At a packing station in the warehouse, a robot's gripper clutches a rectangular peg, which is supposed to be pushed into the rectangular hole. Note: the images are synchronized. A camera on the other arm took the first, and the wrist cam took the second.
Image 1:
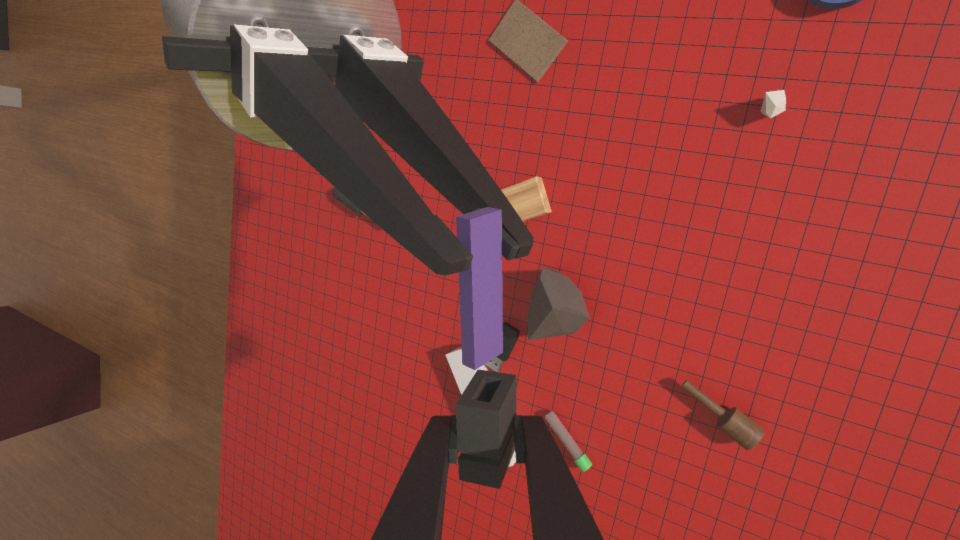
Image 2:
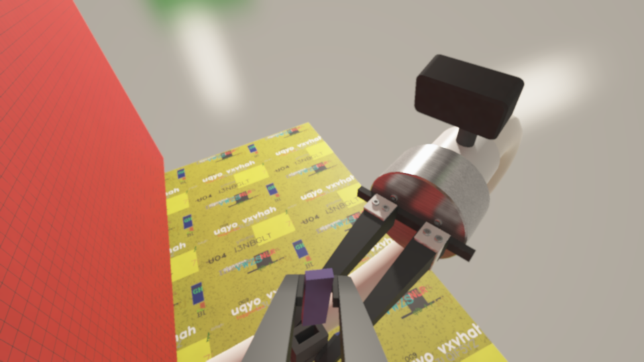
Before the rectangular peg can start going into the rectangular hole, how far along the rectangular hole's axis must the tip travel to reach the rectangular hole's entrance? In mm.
11 mm
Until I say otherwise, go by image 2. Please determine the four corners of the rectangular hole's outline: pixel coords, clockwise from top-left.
(294, 336), (314, 324), (319, 332), (299, 344)
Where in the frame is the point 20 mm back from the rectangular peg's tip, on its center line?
(316, 298)
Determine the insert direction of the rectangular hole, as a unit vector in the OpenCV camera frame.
[-0.05, 0.73, 0.68]
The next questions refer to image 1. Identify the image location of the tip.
(483, 358)
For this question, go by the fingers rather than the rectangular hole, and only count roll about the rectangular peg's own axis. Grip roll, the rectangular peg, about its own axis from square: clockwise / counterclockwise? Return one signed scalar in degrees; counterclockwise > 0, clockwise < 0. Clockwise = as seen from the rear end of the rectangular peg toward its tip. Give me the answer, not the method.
10
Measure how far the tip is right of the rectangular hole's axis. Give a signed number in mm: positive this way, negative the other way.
-1
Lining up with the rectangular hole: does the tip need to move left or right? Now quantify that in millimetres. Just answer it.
1 mm right
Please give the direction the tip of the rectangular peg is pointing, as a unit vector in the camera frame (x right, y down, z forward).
[0.02, 0.93, 0.36]
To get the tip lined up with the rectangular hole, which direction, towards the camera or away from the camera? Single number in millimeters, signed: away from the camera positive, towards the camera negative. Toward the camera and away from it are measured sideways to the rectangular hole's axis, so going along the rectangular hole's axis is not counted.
3
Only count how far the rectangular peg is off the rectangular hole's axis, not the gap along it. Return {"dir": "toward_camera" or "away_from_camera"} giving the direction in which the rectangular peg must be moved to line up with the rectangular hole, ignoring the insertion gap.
{"dir": "away_from_camera"}
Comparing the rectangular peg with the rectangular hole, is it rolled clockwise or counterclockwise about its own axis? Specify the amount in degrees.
23° clockwise
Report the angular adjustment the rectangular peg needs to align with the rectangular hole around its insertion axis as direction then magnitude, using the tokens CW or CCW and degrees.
CCW 23
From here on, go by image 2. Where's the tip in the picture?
(313, 320)
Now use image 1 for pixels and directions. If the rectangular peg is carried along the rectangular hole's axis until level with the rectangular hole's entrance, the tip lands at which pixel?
(483, 395)
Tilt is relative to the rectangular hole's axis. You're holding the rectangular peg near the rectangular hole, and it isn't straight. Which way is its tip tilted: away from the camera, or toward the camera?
away
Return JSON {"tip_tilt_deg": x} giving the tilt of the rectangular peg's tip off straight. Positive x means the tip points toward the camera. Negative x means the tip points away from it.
{"tip_tilt_deg": -2}
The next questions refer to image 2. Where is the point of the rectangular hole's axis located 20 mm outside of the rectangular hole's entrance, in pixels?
(307, 315)
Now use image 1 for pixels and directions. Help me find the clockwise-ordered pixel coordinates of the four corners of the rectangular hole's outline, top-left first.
(485, 377), (501, 379), (489, 401), (472, 399)
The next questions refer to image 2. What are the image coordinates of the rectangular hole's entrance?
(306, 334)
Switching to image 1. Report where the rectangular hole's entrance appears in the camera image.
(487, 388)
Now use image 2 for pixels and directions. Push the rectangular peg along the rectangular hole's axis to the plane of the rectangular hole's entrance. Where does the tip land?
(312, 330)
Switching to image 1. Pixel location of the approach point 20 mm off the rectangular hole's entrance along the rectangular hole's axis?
(486, 322)
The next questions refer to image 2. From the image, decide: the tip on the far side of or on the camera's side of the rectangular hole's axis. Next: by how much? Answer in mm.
2 mm to the far side
